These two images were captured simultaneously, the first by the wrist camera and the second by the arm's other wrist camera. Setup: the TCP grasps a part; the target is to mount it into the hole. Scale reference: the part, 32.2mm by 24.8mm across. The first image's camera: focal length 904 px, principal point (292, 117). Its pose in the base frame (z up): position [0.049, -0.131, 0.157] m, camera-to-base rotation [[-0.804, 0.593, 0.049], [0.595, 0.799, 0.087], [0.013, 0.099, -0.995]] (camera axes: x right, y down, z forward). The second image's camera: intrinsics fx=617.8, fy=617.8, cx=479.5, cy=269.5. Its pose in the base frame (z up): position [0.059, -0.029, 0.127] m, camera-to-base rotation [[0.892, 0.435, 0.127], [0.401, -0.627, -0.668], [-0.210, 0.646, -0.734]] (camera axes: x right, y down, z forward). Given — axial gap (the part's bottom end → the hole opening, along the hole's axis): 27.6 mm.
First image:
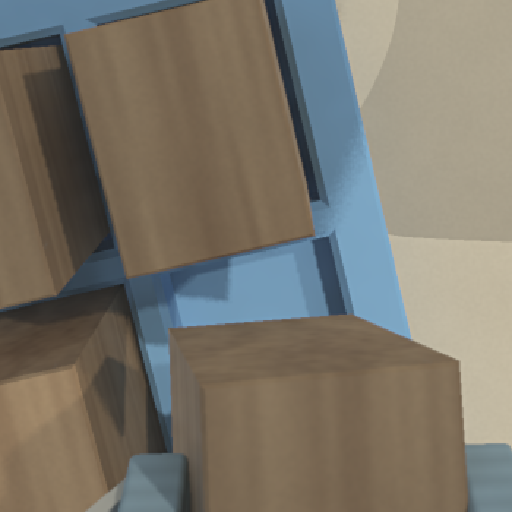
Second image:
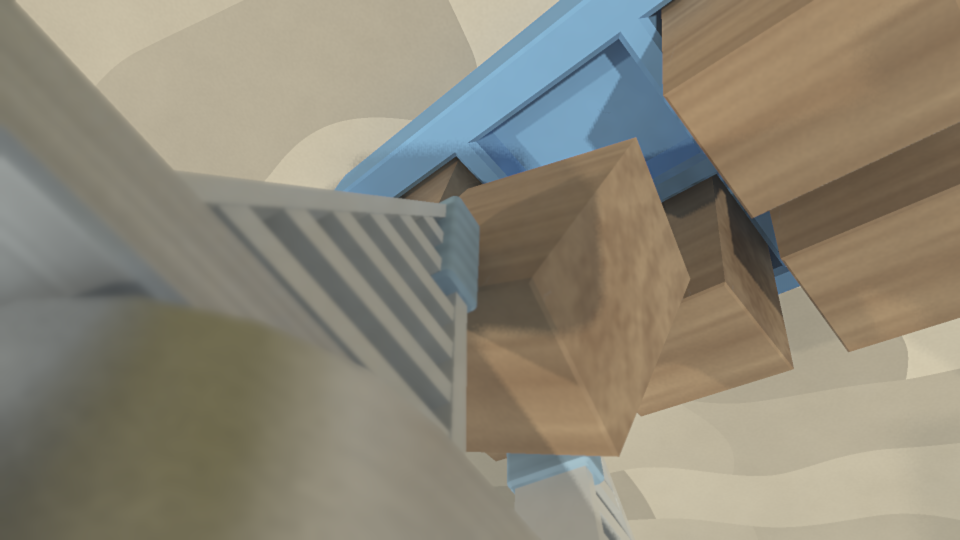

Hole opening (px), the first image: (269, 361)
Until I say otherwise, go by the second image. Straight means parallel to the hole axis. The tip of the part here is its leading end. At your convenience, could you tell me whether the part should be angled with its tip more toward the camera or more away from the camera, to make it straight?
Toward
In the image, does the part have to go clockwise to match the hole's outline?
No.
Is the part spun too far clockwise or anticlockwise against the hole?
clockwise
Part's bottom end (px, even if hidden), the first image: (266, 443)
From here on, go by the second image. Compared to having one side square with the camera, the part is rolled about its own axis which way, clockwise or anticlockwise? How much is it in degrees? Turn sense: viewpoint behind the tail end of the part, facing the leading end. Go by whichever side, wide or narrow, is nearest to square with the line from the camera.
Clockwise, 36°
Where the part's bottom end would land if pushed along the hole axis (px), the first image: (269, 365)
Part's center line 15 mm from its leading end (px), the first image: (290, 476)
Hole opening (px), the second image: (583, 149)
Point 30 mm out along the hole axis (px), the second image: (568, 240)
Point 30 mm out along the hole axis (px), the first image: (266, 446)
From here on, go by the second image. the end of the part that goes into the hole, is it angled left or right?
right
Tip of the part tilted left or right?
Right
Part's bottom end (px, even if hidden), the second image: (573, 230)
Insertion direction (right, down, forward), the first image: [-0.01, -0.10, 1.00]
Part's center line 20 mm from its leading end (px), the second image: (525, 296)
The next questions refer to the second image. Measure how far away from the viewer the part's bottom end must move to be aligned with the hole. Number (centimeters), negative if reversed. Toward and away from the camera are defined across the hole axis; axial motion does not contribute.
0.04
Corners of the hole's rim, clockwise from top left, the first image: (158, 277), (329, 237), (377, 443), (210, 481)
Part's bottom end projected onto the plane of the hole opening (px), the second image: (587, 148)
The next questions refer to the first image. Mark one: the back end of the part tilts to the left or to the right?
right
